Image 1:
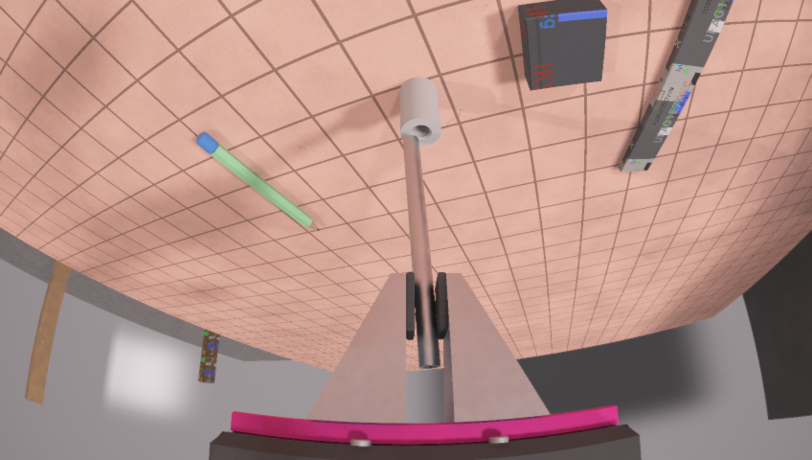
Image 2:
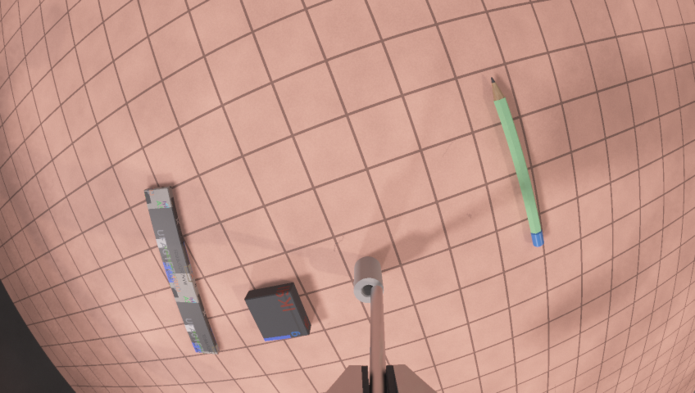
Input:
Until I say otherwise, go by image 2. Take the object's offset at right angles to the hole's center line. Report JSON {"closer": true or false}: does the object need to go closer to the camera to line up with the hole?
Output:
{"closer": false}

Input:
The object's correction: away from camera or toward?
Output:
Away from the camera.

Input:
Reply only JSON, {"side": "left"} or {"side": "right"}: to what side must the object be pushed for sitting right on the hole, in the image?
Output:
{"side": "left"}

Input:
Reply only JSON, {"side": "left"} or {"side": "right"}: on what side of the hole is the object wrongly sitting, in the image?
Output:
{"side": "right"}

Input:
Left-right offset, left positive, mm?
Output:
-4.3 mm

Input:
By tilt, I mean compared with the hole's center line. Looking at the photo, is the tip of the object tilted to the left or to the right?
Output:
To the right.

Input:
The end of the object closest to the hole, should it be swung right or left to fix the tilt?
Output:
It should be swung left.
